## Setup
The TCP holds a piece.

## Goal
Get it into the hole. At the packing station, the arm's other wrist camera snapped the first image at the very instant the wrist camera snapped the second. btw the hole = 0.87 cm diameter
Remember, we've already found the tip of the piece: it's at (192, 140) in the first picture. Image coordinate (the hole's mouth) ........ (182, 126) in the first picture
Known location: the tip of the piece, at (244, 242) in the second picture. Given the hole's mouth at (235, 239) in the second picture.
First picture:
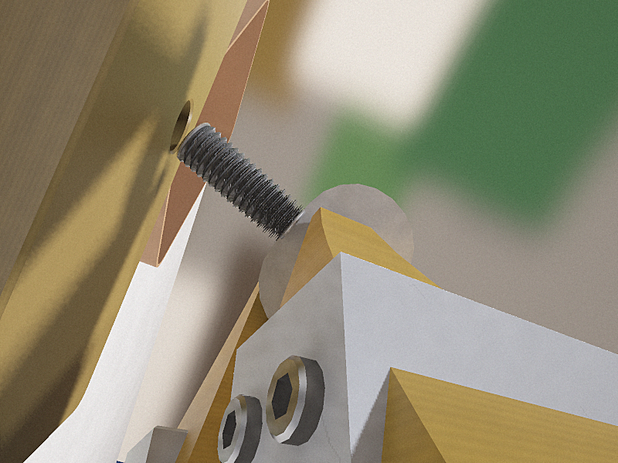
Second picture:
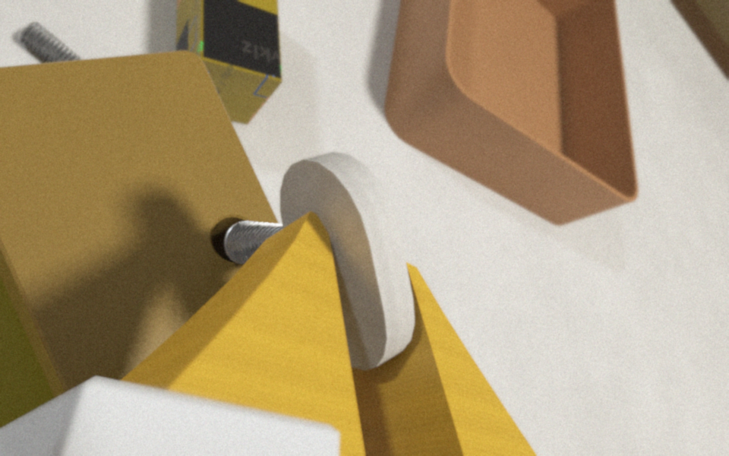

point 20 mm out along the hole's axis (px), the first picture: (296, 173)
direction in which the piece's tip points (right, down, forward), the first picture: [-0.76, -0.65, -0.03]
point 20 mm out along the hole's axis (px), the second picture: (281, 203)
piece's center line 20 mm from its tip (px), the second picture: (300, 253)
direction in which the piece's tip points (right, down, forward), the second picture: [-0.61, -0.06, 0.79]
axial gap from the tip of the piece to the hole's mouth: 2.3 mm
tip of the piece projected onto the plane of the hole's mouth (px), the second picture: (239, 245)
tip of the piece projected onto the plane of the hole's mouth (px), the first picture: (179, 134)
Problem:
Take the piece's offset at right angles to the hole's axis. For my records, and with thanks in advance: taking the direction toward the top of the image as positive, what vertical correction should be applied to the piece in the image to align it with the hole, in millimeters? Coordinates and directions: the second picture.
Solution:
+1.1 mm
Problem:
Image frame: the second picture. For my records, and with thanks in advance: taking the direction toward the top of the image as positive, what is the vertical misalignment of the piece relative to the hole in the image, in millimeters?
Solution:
-1.1 mm
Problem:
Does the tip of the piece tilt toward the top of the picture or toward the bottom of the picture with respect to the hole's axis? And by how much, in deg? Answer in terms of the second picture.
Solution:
up, 19°
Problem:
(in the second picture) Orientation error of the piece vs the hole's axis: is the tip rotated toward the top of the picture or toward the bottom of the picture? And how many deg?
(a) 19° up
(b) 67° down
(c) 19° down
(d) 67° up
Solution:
a
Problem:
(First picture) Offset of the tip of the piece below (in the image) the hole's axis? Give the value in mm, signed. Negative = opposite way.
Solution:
1.4
